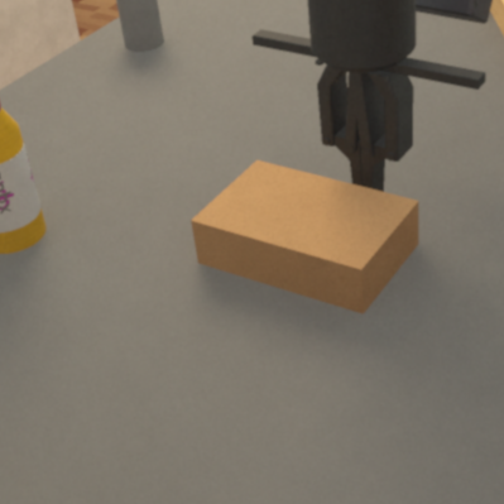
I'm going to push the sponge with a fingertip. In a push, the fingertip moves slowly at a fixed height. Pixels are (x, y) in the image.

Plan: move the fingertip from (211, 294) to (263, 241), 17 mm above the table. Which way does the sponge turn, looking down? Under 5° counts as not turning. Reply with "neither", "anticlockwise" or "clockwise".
clockwise
